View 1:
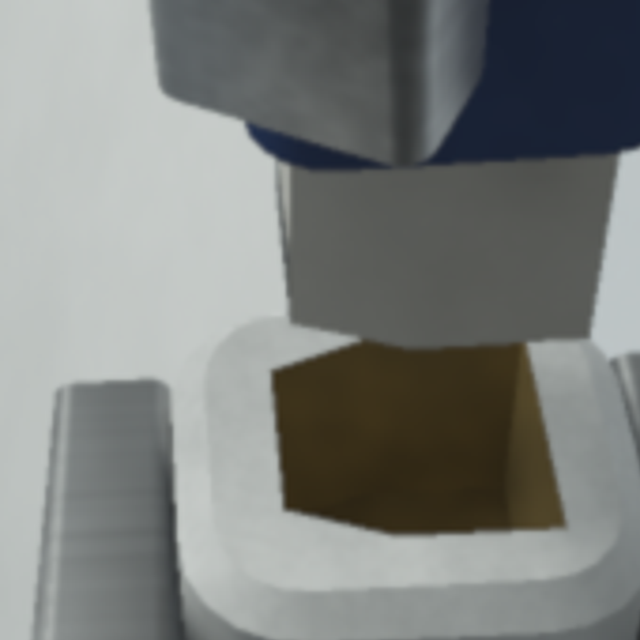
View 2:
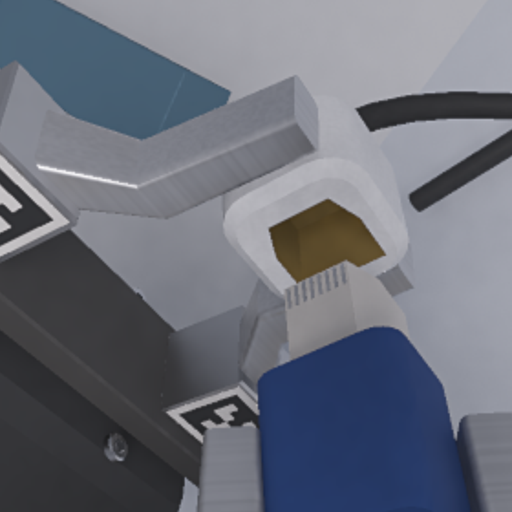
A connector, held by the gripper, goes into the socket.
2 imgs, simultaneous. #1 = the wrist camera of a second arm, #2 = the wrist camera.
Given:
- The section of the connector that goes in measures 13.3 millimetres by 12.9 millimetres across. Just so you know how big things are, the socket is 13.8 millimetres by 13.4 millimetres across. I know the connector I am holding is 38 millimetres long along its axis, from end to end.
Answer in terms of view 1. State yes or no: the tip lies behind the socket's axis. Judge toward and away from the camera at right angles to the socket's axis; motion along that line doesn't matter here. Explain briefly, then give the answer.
View 1: tip at (423, 250), socket at (410, 431)
View 2: tip at (338, 303), socket at (322, 244)
Let g be the gap along the axis, d the offset away from view 1's camera, and s the offset to the right in view 1
s ≈ 0.0 mm
In view 1 it looks 8.6 mm out along the axis: 0.64 g + 0.77 d = 8.6
In view 2 it looks 8.0 mm out along the axis: 0.68 g - 0.17 d + 0.71 s = 8.0
Solving: g = 12.1 mm, d = 1.2 mm
So: yes

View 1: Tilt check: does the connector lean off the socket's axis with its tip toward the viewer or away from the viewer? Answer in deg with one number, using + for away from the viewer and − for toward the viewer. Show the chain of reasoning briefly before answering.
Tip at (423, 250)
10 mm back along its center line: (434, 88)
If it were straight, that would be at (434, 89)
The difference has a component of 0.4 px away from the viewer
At about 14.95 px/mm, that's 0.4 / 14.95 = 0.0 mm
Its rear end leans asin(0.0 / 10) = 0° that way
So: 0

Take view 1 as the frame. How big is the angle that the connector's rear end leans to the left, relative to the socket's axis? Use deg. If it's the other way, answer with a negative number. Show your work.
Tip at (423, 250)
10 mm back along its center line: (434, 88)
If it were straight, that would be at (434, 89)
The difference has a component of 0.1 px to the left
At about 23.25 px/mm, that's 0.1 / 23.25 = 0.0 mm
Its rear end leans asin(0.0 / 10) = 0° that way
So: 0
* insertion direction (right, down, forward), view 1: [0.08, 0.68, 0.73]
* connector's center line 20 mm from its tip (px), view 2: (356, 426)
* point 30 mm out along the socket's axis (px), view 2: (343, 415)
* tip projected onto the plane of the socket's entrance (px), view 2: (330, 242)
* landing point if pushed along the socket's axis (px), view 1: (411, 413)
